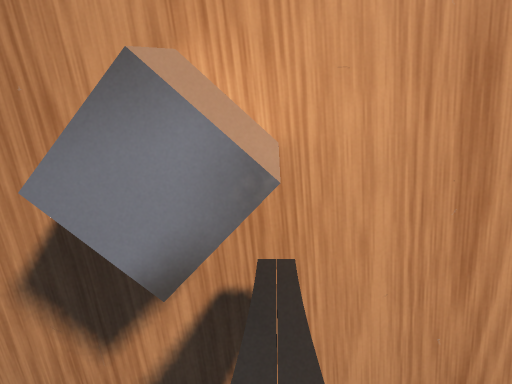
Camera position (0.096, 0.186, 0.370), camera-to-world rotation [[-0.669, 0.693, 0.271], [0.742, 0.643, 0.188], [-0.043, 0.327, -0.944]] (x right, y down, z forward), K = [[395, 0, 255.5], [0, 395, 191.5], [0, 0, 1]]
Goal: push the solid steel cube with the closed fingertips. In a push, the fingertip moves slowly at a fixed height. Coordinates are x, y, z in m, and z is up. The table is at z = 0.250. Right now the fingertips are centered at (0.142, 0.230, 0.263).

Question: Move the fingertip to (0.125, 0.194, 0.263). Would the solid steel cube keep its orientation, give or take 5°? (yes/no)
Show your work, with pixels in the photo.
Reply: The push goes from (276, 274) to (225, 159).
In the photo, it goes mostly up.
The center of mass is at (170, 163). Projected to the push's height, it's at (176, 157).
The push's line passes right of the center of mass.
Pushing up, right of the center of mass, turns it counterclockwise.
Answer: no

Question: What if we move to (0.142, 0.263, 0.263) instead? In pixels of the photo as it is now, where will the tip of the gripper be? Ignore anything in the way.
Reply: (352, 337)

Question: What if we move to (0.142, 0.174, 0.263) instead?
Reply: (131, 155)

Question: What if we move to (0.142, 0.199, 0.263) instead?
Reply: (199, 211)

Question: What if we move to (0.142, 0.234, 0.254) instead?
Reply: (286, 267)

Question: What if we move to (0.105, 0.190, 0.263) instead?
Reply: (263, 93)
